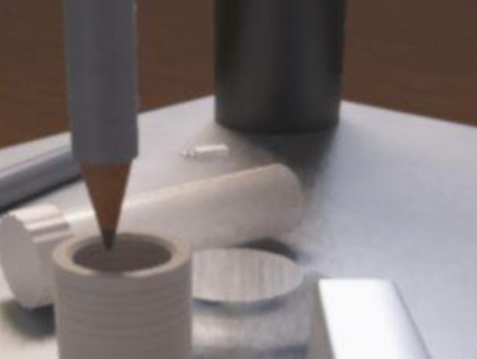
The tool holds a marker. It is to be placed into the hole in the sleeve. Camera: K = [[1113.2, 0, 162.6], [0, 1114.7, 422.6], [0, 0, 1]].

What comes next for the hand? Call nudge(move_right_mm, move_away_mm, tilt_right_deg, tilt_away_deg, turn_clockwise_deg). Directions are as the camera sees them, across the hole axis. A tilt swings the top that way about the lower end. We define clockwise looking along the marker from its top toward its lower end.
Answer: nudge(2.6, 1.1, 0, 0, 0)
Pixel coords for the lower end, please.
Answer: [109, 249]
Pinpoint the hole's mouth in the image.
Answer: [121, 251]
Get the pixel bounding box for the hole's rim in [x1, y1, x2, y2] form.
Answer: [71, 234, 171, 270]
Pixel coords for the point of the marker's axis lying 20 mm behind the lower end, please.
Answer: [105, 152]
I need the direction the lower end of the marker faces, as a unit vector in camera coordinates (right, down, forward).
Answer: [0.01, 0.87, 0.49]
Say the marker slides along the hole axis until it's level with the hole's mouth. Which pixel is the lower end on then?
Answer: [109, 254]
